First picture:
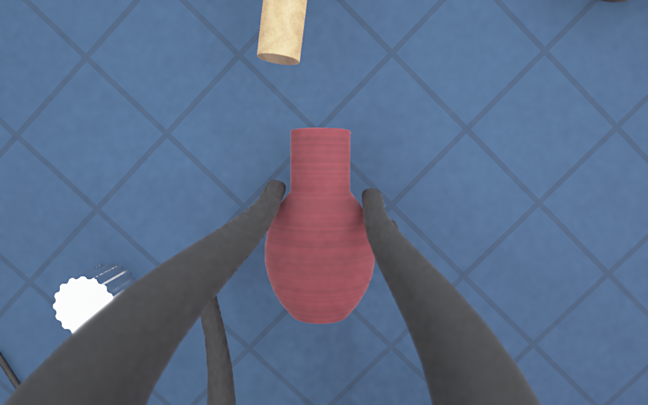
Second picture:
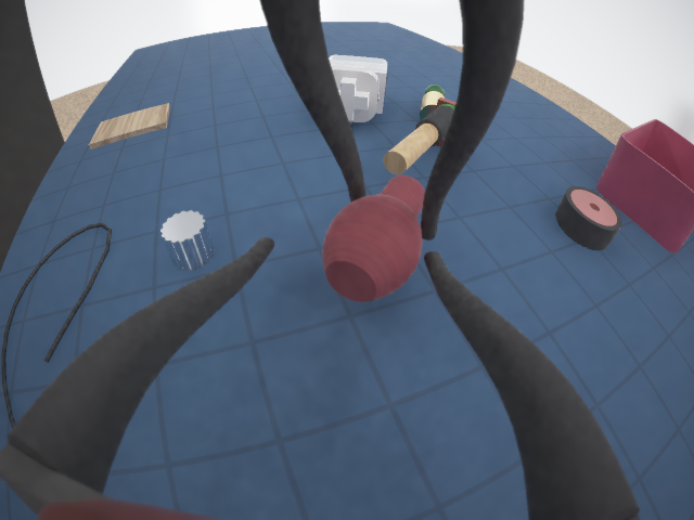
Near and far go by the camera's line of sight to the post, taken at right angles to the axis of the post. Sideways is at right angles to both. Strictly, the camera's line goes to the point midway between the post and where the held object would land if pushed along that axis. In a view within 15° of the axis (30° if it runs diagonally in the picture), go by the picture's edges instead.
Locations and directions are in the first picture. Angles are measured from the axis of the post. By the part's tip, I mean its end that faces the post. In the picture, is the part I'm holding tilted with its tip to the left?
Yes

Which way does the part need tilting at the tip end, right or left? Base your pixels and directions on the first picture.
Right

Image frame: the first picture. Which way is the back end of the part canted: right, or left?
It's canted right.

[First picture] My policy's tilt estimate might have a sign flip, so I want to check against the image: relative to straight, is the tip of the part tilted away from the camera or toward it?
The tip is tilted away from the camera.

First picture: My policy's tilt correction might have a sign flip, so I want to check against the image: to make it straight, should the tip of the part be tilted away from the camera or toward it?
The tip should be tilted toward the camera.

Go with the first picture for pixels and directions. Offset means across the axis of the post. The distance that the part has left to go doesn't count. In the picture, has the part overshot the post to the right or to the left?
It has overshot to the right.

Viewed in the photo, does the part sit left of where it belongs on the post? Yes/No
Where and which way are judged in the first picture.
No

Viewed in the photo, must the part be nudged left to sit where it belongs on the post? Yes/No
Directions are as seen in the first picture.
Yes
